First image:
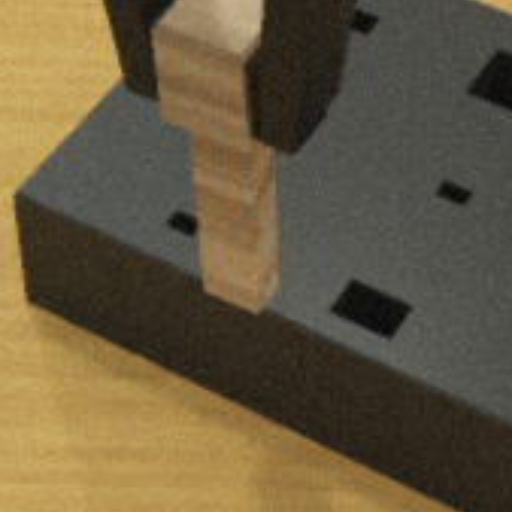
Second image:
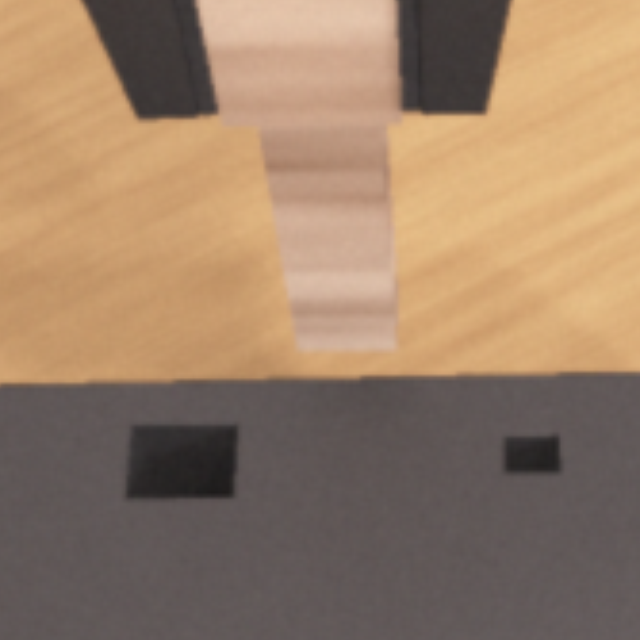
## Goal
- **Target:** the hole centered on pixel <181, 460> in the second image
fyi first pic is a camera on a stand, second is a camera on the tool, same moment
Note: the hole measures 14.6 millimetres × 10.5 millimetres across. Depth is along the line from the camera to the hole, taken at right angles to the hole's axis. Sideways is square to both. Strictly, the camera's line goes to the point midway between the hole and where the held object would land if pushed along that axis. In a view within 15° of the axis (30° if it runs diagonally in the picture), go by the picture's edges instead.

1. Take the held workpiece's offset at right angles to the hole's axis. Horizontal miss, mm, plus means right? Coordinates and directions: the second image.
27 mm
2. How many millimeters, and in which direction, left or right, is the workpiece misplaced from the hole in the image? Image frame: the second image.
27 mm, right
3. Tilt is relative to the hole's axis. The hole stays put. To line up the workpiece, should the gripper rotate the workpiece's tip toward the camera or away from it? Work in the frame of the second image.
Rotate the tip 2° away from the camera.
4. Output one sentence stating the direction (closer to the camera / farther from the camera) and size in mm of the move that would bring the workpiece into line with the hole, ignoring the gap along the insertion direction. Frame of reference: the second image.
Move it 6 mm closer to the camera.
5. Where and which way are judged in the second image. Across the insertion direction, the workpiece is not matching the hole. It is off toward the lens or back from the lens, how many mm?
Back from the lens, 6 mm.
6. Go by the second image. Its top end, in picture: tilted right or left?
right
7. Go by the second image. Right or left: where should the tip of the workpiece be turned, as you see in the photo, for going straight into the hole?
right
